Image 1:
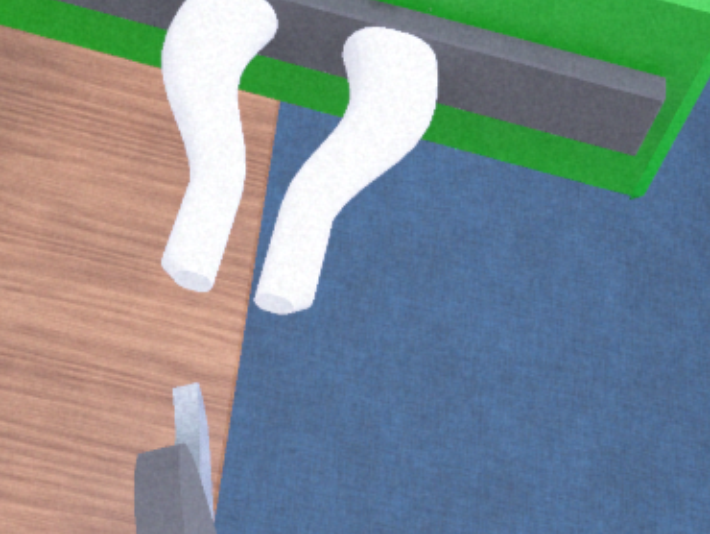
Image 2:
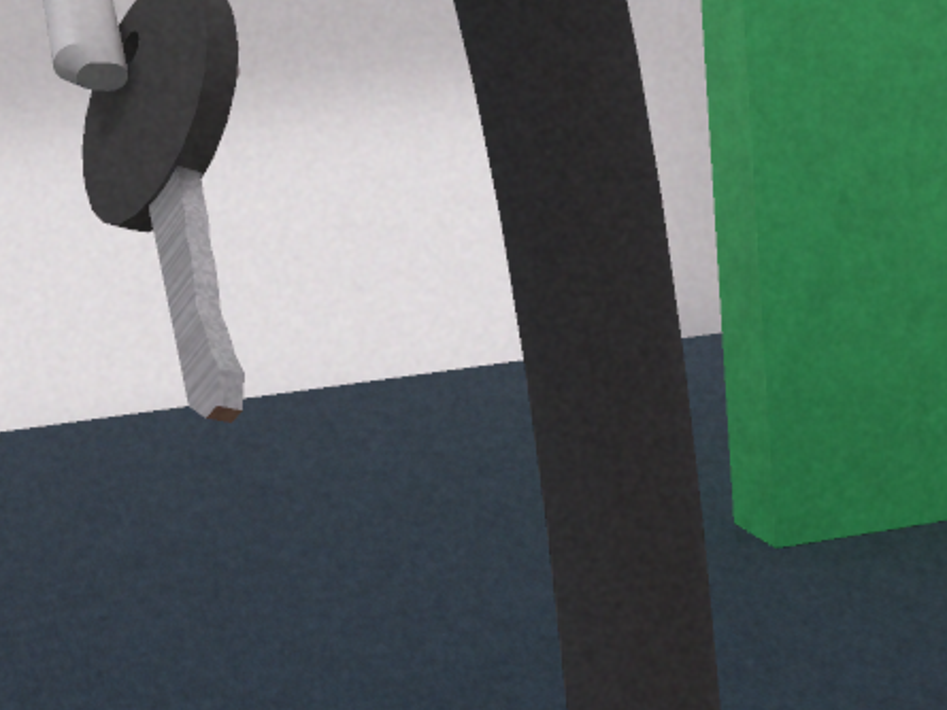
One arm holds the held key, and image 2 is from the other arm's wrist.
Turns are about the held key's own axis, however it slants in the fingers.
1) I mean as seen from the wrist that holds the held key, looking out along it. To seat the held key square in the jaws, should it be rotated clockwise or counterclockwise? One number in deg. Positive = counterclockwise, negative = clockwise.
-16
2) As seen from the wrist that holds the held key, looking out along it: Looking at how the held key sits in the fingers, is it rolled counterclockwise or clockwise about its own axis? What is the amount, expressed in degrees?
Counterclockwise, 16°
